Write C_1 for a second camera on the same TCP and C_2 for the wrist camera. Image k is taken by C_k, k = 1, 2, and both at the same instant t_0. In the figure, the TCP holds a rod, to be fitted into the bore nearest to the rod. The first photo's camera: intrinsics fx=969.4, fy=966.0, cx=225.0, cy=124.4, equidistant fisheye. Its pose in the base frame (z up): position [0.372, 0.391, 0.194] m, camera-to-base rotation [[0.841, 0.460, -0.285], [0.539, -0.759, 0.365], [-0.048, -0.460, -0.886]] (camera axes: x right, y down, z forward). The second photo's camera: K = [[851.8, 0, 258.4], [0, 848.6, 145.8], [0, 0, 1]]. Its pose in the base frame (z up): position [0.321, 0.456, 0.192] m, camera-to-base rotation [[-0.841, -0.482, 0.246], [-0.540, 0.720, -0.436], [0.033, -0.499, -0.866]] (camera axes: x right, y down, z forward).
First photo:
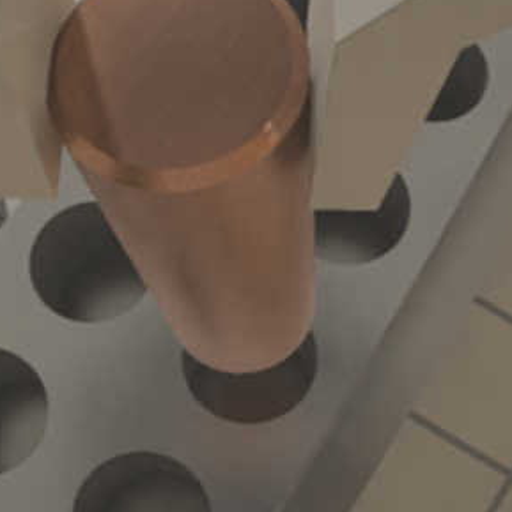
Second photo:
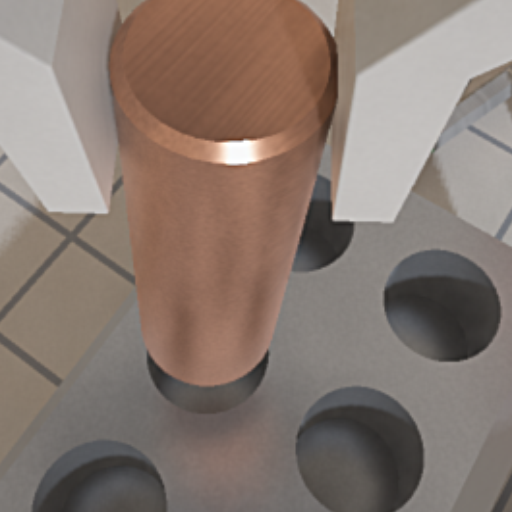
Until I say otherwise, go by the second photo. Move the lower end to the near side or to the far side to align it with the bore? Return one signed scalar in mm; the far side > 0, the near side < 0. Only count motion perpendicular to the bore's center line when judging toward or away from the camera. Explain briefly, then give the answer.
The second photo: lower end at (207, 322), bore at (207, 351)
The first photo: lower end at (242, 303), bore at (249, 357)
Let g be the gap along the axis, d the offset away from the second photo's camera, and s the offset to the right in the second photo
s ≈ 0.3 mm
In the second photo it looks 4.4 mm out along the axis: 0.28 g + 0.96 d = 4.4
In the first photo it looks 7.7 mm out along the axis: 0.24 g - 0.97 d = 7.7
Solving: g = 23.2 mm, d = -2.2 mm
Answer: 2.2

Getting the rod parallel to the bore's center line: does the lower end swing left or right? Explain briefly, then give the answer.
Lower end at (207, 322)
50 mm back along its center line: (219, 159)
If it were straight, that would be at (198, 169)
The difference has a component of 21.8 px right
At about 9.58 px/mm, that's 21.8 / 9.58 = 2.3 mm
Its back end leans asin(2.3 / 50) = 3° that way, so its lower end points left
Answer: Right

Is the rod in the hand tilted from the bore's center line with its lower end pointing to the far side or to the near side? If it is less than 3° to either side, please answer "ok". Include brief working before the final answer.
If it were straight, the rod would be seen about 18° from end-on
It's seen about 20° from end-on
Its back end leans 20 - 18 = 2° to the far side, so its lower end points to the near side
Answer: ok

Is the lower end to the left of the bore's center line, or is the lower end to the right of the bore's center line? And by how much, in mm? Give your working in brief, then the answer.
Lower end at (207, 322), bore at (207, 351)
Gap along the axis ≈ 23.2 mm
Pushed straight in, it lands at (210, 363)
Its miss has a component of 1.4 px right
Scale that way ≈ 5.59 px/mm
Offset = 1.4 / 5.59 = 0.3 mm
Answer: Right, 0.3 mm
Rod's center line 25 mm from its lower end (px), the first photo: (225, 245)
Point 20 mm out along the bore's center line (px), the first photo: (246, 324)
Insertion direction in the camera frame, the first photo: [0.05, 0.46, 0.89]
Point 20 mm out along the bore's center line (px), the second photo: (205, 315)
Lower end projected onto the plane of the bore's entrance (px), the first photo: (246, 344)

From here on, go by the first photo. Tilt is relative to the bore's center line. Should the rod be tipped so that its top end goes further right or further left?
right

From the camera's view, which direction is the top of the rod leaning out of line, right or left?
Left
